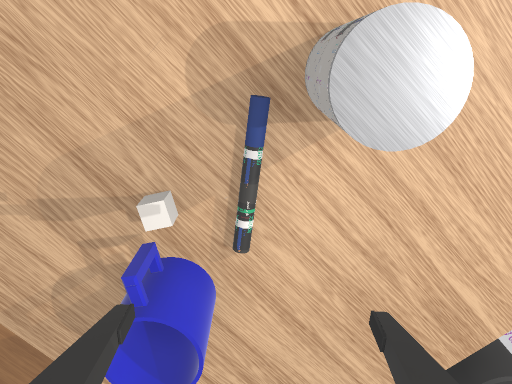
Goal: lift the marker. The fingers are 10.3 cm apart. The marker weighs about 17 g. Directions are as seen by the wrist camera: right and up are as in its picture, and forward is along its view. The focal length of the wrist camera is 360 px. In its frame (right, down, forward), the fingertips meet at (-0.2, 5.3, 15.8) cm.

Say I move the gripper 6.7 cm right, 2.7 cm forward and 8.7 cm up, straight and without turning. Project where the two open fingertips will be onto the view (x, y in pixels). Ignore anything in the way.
(282, 122) and (483, 128)

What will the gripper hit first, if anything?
Nothing
